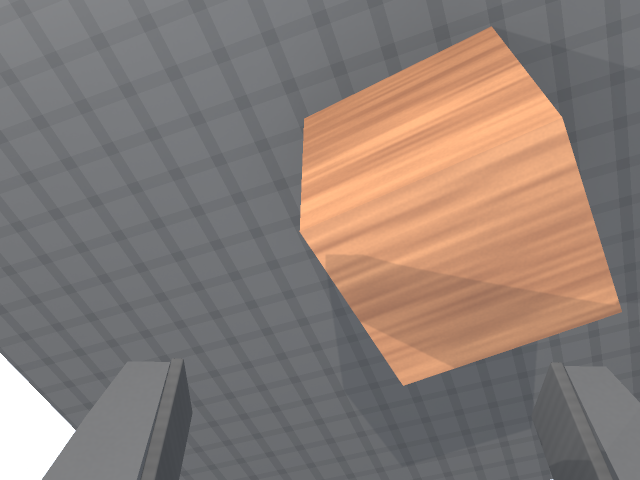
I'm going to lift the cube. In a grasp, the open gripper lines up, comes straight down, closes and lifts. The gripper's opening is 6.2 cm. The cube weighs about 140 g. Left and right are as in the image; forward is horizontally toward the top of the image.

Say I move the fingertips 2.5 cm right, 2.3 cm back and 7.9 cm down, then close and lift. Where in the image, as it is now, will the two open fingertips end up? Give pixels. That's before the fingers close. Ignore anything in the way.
(326, 230) and (528, 232)

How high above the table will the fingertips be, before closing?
2.6 cm

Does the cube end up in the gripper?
No.

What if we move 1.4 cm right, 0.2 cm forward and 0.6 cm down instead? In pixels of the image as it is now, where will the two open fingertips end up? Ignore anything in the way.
(272, 350) and (610, 353)
